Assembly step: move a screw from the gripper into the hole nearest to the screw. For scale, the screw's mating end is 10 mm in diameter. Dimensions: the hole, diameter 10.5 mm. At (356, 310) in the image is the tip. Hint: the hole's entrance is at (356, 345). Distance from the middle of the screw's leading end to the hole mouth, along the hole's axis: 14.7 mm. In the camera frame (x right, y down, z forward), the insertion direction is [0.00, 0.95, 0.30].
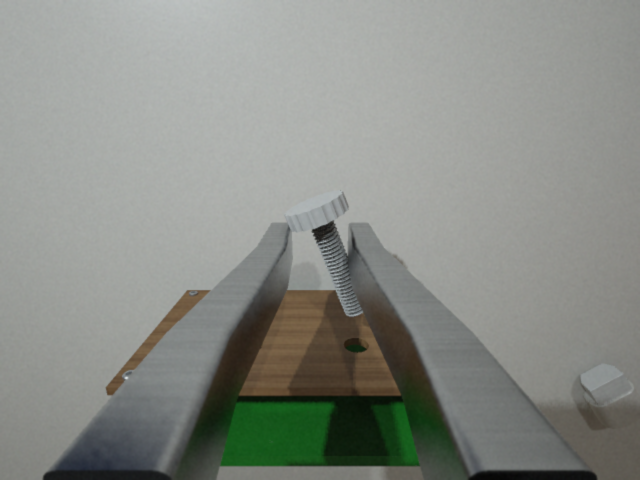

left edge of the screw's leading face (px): (345, 312)
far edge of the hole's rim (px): (356, 337)
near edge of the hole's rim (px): (355, 352)
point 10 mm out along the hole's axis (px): (357, 324)
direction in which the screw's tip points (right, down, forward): [0.36, 0.89, 0.28]
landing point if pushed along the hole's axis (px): (355, 340)

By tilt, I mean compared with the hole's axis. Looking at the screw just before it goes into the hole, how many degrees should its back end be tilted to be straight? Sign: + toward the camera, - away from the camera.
-3°

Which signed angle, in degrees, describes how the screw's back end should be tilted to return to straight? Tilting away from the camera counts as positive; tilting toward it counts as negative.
+3°

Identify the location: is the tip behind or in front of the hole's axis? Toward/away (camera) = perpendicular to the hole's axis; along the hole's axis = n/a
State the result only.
behind

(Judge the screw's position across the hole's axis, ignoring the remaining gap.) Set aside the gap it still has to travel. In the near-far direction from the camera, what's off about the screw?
It's too far from the camera.

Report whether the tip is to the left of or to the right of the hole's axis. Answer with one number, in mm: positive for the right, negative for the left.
-0.4

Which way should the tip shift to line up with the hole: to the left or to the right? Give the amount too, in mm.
right, 0.4 mm

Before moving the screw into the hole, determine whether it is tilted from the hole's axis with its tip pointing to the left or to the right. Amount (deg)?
right, 21 degrees

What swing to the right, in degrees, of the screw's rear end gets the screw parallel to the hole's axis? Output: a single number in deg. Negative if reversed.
21
